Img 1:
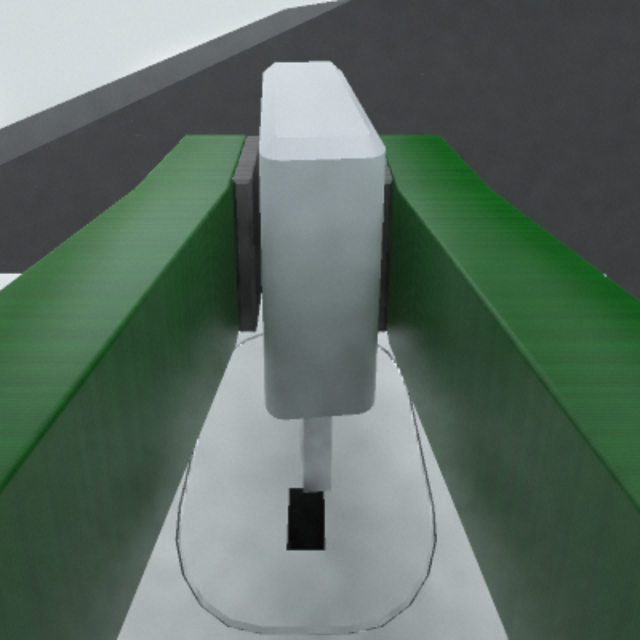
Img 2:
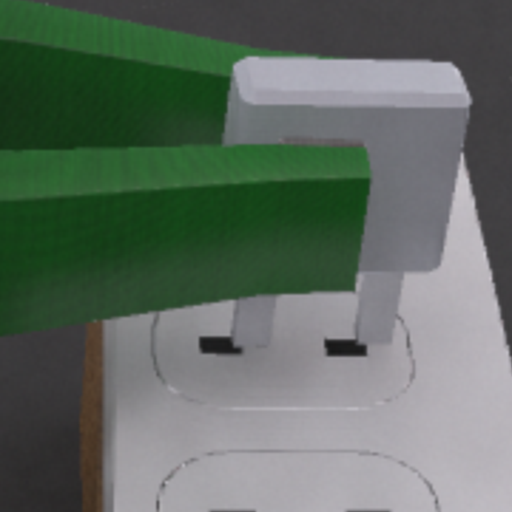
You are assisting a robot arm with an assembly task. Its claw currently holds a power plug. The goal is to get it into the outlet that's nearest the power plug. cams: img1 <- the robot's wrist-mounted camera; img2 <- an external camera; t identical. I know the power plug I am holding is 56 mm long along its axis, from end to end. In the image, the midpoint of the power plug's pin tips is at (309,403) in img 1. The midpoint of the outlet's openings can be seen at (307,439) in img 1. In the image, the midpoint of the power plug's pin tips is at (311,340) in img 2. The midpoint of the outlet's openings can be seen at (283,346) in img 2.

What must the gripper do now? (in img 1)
Roll the power plug 4.9 degrees clockwise, as seen from its back end. Shift the power plug 0.0047 m to the near side. Then guide it straight in.
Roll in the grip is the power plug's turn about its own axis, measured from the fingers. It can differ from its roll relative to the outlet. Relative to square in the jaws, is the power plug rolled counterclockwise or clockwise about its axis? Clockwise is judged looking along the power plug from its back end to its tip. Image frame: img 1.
Counterclockwise
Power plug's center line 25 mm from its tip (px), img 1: (309,276)
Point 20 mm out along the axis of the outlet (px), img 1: (306,337)
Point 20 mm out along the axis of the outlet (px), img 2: (296,254)
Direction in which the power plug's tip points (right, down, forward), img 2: [-0.22, 0.88, 0.43]
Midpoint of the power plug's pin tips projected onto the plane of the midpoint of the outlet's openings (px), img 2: (310,348)
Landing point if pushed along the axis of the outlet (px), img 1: (309,412)
